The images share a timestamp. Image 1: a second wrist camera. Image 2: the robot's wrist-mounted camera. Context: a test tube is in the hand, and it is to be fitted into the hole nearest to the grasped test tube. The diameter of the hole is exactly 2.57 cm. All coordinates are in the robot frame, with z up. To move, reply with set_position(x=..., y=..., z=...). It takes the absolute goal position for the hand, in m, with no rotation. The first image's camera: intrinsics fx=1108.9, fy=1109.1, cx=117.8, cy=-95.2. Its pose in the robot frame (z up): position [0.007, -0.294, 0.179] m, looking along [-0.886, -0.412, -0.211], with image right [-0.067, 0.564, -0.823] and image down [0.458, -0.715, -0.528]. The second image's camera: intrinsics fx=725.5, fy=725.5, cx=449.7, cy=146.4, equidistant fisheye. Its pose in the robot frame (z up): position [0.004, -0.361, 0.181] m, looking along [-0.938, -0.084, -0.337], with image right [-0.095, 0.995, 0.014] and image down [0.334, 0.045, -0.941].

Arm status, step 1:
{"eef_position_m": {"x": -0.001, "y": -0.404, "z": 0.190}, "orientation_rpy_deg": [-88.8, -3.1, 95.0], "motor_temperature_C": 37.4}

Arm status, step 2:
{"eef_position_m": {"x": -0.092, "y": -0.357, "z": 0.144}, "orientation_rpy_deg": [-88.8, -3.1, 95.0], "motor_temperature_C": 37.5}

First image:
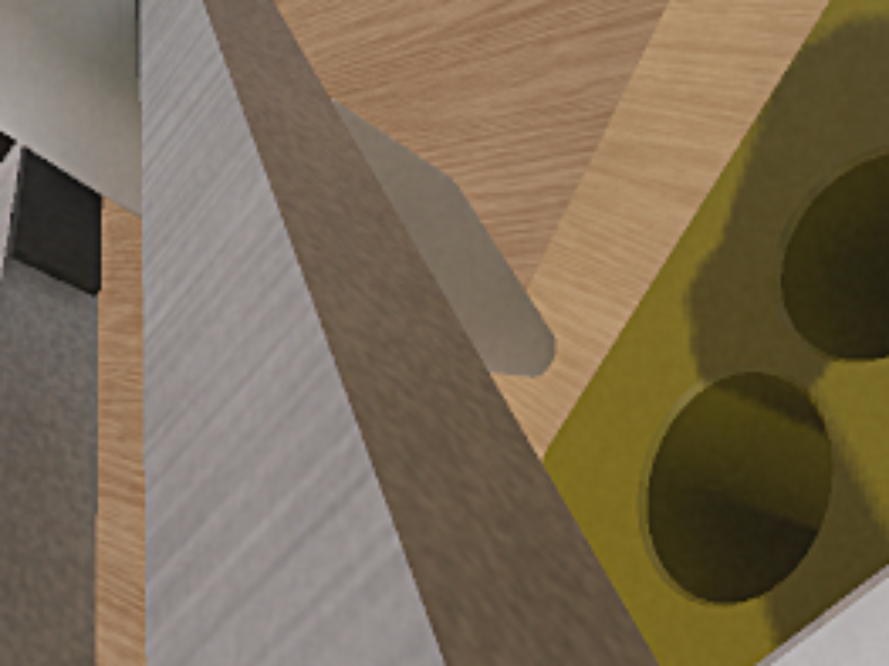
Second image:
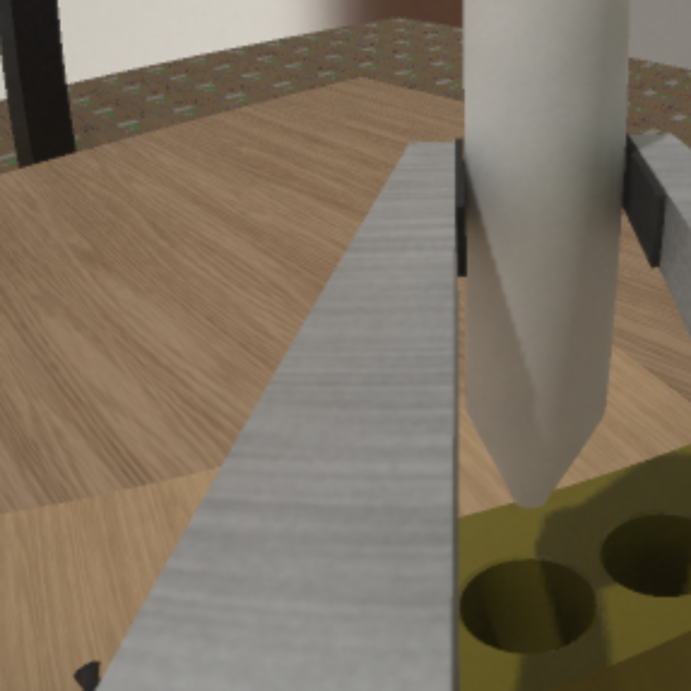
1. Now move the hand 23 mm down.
set_position(x=-0.092, y=-0.357, z=0.121)

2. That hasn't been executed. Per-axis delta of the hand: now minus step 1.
{"x": -0.091, "y": 0.047, "z": -0.046}
